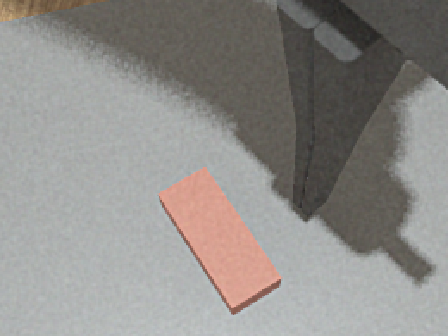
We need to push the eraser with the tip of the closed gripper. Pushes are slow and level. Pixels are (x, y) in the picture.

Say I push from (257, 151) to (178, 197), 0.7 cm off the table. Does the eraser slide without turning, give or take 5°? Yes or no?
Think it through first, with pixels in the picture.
In the picture, it goes mostly left.
The center of mass is at (218, 240).
The push's line passes above the center of mass.
Pushing left, above the center of mass, turns it counterclockwise.
Answer: No
